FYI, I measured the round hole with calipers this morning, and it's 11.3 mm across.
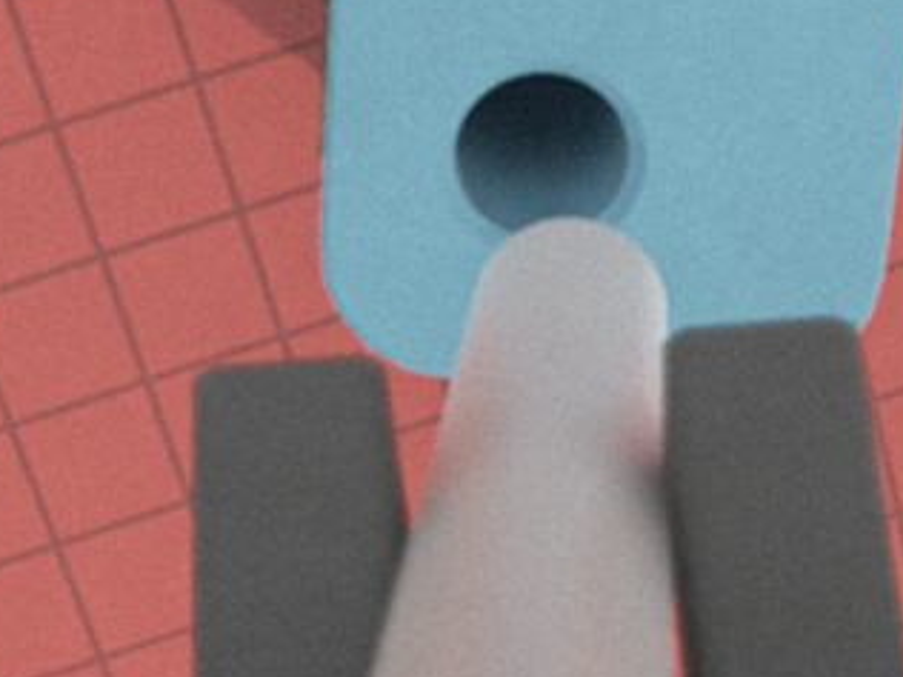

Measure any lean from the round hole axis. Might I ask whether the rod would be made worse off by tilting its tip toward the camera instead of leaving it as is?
No

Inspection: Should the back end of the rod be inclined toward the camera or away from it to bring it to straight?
The back end should be inclined 9° away from the camera.

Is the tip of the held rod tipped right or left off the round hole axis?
right

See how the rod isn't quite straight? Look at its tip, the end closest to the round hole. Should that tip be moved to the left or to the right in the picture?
Left

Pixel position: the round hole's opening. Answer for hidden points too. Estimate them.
(541, 160)

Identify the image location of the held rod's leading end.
(569, 312)

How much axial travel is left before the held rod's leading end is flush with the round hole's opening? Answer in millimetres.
27 mm

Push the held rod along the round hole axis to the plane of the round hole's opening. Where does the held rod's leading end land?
(549, 149)
